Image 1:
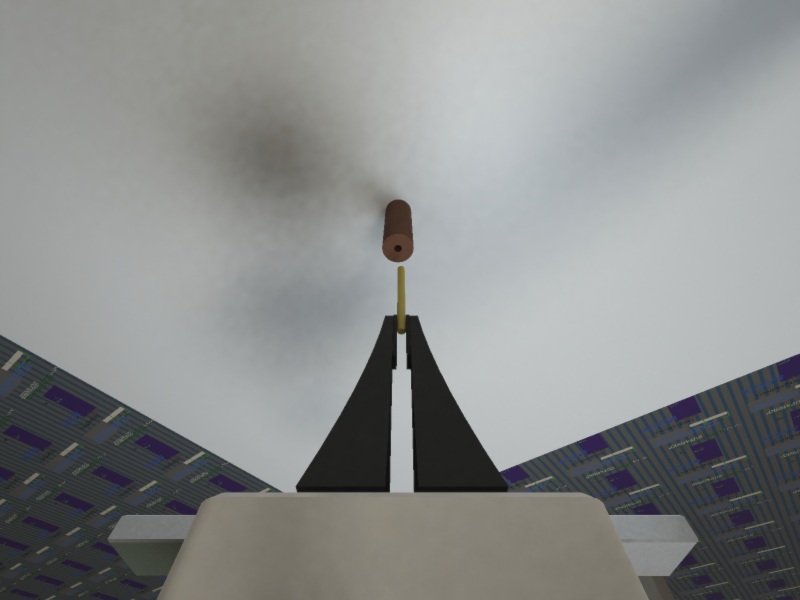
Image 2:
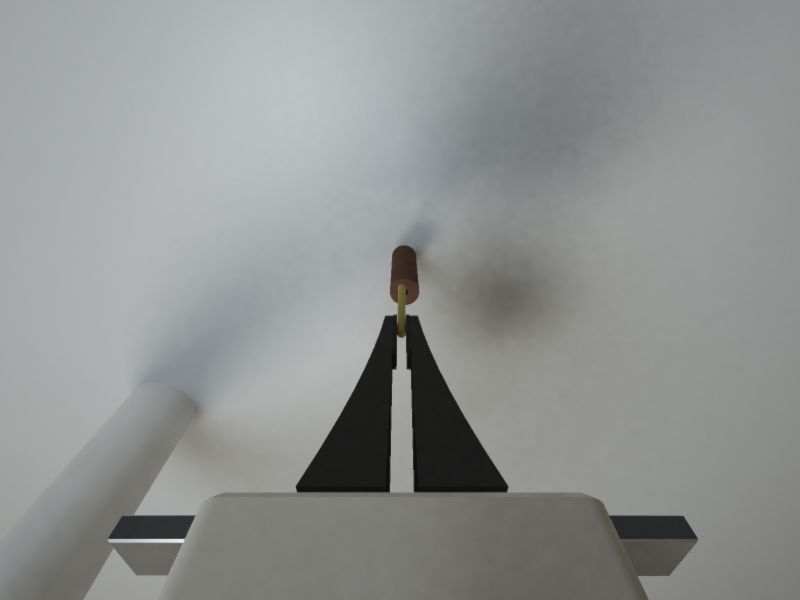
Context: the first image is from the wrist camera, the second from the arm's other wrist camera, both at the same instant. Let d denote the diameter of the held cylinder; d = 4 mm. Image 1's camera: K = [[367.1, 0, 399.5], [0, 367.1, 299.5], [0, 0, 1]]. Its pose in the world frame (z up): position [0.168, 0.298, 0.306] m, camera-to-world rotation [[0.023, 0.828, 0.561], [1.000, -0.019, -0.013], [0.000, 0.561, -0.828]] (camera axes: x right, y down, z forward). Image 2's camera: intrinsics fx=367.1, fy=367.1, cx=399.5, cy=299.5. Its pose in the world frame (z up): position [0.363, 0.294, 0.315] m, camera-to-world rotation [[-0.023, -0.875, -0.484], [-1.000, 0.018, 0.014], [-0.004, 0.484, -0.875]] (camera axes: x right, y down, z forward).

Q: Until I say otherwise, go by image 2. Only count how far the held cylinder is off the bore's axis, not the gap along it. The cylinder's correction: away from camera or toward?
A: Away from the camera.

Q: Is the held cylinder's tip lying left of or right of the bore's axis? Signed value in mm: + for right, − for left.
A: -1.7

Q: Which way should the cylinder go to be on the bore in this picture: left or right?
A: right

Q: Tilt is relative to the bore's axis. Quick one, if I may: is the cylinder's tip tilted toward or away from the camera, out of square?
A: Away

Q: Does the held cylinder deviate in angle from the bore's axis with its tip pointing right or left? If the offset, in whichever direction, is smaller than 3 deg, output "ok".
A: ok
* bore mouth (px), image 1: [397, 248]
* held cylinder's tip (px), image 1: [401, 268]
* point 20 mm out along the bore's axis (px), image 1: [397, 265]
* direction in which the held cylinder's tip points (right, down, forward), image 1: [0.00, -0.61, 0.80]
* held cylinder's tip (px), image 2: [401, 287]
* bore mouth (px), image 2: [404, 292]
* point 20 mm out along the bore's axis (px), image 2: [404, 309]
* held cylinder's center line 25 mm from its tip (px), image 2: [401, 307]
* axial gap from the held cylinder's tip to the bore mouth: 9.0 mm
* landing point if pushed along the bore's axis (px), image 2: [401, 280]
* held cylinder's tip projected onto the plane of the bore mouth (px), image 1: [401, 261]

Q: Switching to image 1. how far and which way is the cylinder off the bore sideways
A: 1.8 mm right
